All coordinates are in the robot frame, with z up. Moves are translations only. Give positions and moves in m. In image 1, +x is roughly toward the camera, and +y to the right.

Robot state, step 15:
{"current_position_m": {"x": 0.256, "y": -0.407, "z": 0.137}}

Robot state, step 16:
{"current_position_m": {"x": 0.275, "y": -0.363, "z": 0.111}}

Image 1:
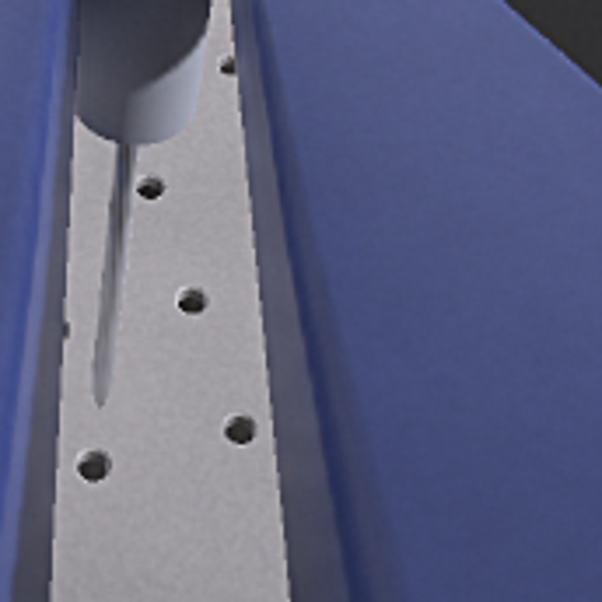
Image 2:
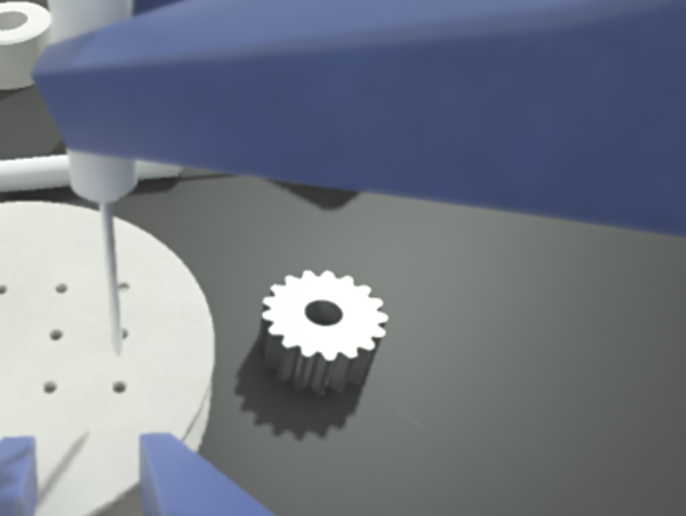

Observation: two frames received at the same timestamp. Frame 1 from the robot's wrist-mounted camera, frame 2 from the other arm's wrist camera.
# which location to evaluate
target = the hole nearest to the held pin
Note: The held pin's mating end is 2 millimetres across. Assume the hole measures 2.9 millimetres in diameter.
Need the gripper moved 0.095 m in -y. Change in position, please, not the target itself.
{"x": 0.000, "y": -0.095, "z": 0.000}

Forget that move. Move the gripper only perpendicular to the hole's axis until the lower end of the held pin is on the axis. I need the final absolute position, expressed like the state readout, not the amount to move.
{"x": 0.275, "y": -0.363, "z": 0.111}

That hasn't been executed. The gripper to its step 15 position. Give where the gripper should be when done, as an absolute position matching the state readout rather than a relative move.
{"x": 0.256, "y": -0.407, "z": 0.137}
